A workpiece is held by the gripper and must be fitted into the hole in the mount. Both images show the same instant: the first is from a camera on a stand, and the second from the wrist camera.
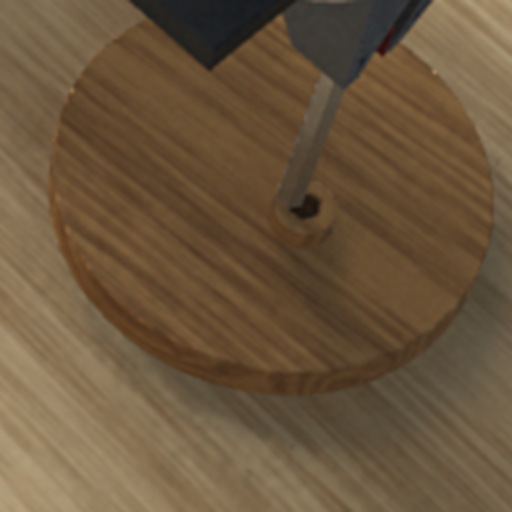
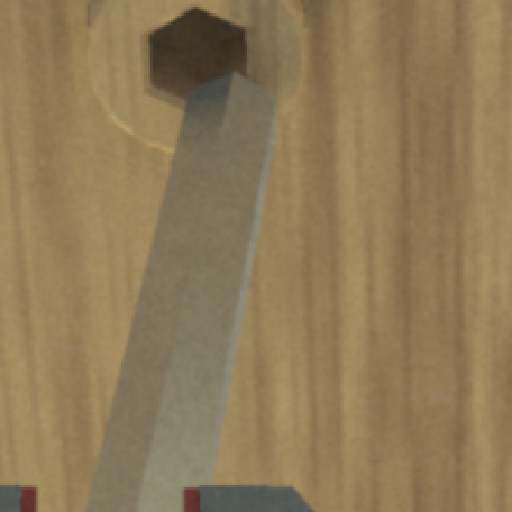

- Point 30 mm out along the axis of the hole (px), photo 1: (331, 116)
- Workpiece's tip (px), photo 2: (233, 112)
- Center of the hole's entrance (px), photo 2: (198, 60)
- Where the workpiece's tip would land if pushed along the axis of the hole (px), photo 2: (232, 100)
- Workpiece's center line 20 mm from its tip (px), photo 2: (191, 307)
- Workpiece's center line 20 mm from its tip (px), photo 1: (315, 130)

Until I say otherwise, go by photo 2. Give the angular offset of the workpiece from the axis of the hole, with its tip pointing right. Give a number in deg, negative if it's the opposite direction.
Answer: 8.1

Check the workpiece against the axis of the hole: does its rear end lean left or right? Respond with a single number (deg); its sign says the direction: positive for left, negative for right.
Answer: 8.1
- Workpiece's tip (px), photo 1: (289, 197)
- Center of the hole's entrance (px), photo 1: (305, 204)

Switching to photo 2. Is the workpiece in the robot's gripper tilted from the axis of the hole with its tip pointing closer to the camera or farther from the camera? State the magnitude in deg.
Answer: 0.7° closer
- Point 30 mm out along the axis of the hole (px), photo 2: (216, 352)
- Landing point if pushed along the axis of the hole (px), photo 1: (288, 202)

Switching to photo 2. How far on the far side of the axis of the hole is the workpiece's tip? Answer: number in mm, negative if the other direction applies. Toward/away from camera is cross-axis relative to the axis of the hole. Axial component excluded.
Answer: 2.6

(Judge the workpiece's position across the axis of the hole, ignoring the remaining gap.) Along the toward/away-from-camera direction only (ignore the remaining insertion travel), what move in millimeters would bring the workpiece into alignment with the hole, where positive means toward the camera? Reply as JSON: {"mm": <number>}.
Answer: {"mm": 2.6}
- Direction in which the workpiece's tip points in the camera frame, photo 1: [-0.14, 0.70, 0.70]

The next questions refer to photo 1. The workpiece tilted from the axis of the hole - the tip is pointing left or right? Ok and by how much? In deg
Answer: 2.6° left

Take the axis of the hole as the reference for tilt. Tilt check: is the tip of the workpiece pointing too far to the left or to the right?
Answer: left
